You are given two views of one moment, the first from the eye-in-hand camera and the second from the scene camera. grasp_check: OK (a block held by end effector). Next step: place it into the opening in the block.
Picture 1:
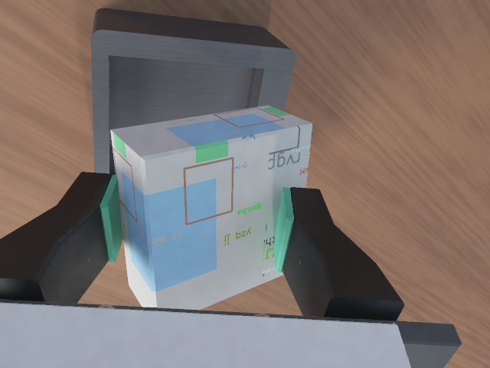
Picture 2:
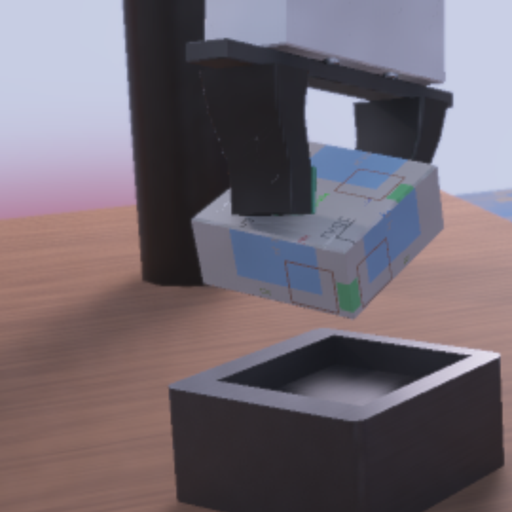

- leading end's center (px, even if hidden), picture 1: [198, 193]
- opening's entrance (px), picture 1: [184, 133]
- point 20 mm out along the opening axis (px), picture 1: [191, 156]
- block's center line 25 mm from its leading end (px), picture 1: [235, 225]
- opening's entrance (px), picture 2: [346, 367]
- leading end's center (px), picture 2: [326, 257]
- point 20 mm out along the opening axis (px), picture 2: [343, 308]
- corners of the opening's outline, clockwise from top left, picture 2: [215, 380], [333, 334], [473, 355], [361, 406]
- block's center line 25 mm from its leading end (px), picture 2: [316, 191]
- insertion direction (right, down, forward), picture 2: [0.03, 0.98, 0.18]
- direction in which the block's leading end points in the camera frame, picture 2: [0.06, 0.87, 0.49]
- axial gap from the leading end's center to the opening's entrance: 36.7 mm
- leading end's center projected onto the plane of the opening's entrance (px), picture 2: [333, 365]
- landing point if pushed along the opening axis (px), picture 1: [183, 145]

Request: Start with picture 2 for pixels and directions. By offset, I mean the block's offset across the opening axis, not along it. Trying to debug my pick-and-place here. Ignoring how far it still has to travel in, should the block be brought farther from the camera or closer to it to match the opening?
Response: Closer

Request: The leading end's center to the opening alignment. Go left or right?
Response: right

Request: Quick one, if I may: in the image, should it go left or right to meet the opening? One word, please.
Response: right

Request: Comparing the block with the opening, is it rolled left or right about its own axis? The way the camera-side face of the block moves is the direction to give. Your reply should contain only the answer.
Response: right

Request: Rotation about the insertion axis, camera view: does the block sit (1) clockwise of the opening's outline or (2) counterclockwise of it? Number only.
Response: 2

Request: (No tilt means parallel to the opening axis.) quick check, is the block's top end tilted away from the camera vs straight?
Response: no

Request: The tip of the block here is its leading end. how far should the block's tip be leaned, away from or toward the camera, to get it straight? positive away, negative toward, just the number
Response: -18.9°

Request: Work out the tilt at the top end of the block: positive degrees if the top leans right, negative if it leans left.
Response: -4.4°

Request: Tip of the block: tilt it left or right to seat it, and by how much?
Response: Left by 4.4°

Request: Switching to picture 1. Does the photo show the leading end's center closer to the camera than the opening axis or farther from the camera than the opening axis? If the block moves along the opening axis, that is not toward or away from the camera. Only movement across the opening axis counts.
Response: farther

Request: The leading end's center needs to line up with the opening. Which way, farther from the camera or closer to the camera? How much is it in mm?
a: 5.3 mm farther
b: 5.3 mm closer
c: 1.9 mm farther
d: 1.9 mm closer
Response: b
